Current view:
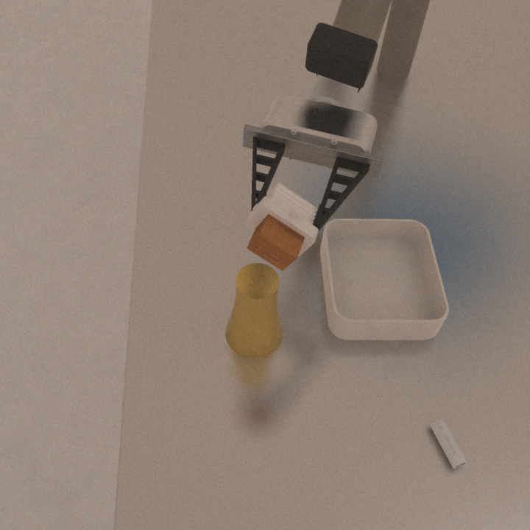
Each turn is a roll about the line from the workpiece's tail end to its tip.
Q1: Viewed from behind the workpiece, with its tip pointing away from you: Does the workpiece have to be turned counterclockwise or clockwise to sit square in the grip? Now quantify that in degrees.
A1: 26° clockwise
